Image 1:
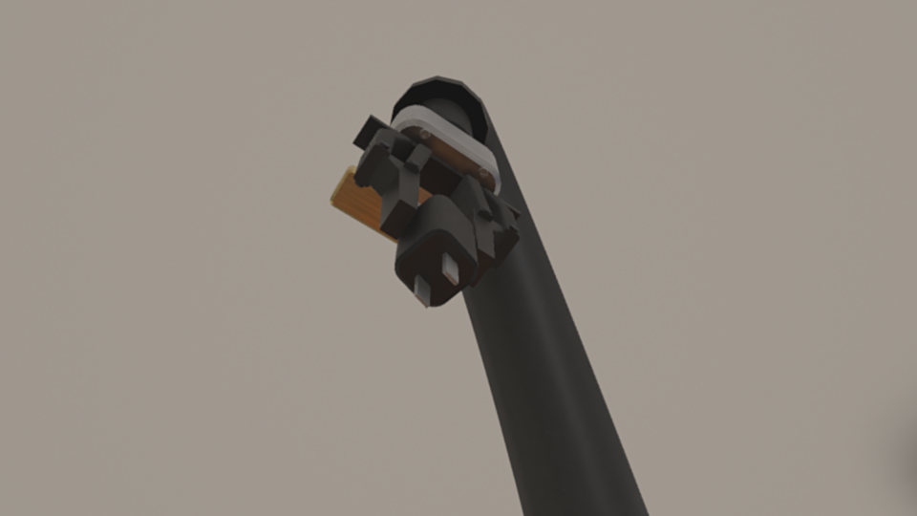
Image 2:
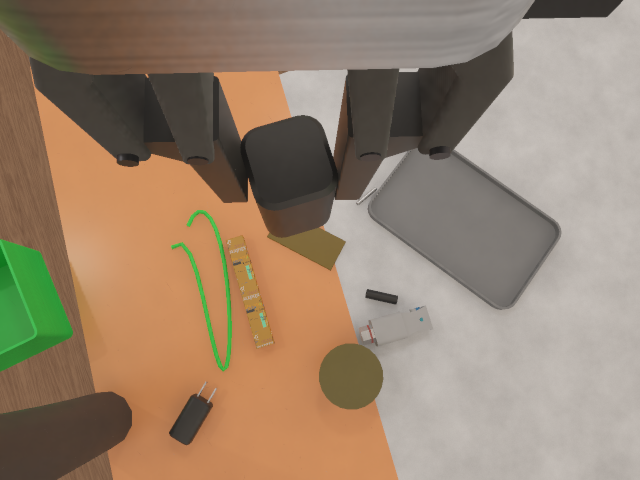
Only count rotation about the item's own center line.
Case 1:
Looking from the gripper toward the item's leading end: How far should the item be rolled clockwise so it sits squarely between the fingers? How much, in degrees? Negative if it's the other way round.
15
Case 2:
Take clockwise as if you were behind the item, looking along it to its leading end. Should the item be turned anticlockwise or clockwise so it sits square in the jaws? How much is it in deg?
Clockwise, 15 degrees
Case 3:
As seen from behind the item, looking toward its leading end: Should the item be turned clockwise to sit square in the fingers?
Yes
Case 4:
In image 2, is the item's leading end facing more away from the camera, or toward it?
Away
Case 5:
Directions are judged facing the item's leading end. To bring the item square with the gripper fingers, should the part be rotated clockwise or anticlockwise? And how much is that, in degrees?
Anticlockwise, 15 degrees
